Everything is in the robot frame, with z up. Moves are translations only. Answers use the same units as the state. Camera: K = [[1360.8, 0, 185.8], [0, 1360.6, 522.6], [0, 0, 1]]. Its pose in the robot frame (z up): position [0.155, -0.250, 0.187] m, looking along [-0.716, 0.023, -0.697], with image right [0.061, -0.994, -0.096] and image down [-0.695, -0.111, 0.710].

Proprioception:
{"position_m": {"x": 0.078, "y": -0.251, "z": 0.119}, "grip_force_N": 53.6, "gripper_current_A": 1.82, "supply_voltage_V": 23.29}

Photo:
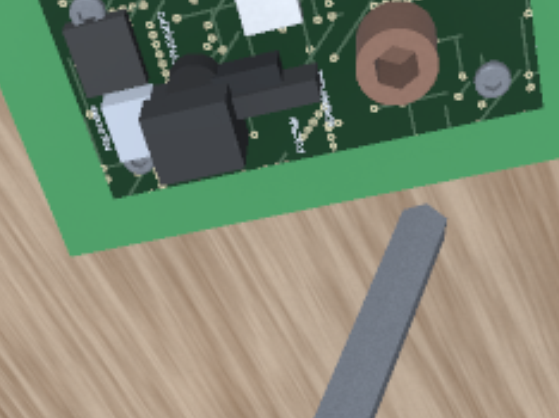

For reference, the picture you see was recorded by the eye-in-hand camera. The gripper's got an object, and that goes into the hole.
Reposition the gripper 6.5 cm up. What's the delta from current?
{"x": 0.000, "y": 0.000, "z": 0.065}
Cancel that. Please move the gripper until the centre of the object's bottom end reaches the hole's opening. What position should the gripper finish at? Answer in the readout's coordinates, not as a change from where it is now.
{"x": 0.077, "y": -0.249, "z": 0.086}
